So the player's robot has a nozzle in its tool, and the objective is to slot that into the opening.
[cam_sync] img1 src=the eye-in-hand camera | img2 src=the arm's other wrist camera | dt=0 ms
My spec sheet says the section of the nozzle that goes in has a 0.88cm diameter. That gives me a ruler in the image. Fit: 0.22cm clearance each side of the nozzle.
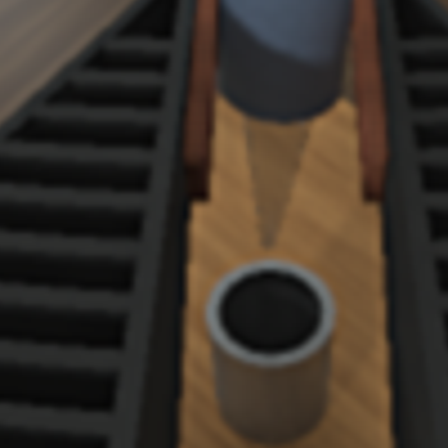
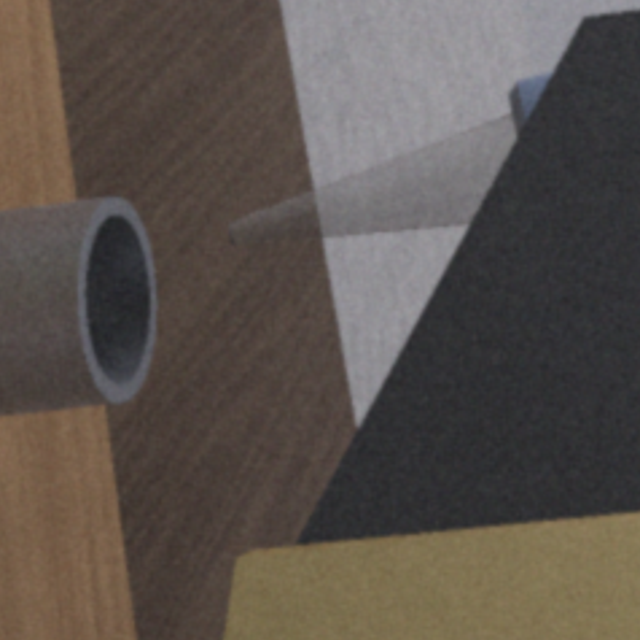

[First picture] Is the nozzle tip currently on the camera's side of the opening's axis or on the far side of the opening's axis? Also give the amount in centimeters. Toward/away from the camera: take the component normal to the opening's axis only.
0.47 cm to the far side
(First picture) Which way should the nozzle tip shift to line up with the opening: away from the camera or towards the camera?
Towards
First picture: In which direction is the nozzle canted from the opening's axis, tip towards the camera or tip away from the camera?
Towards
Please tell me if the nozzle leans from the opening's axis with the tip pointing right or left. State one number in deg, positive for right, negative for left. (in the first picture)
-4
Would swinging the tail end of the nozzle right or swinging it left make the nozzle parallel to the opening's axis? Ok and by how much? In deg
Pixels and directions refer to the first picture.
4° left
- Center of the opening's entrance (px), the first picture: [270, 311]
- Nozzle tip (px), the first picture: [267, 245]
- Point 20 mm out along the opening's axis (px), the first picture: [268, 225]
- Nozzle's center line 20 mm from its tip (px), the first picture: [277, 123]
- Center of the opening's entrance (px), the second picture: [119, 298]
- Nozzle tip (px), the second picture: [230, 234]
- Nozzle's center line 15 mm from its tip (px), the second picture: [410, 192]
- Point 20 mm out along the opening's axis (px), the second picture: [359, 270]
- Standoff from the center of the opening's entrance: 0.87 cm
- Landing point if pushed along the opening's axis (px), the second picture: [129, 246]
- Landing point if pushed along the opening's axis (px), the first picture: [268, 281]
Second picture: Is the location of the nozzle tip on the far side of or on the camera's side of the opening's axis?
Far side
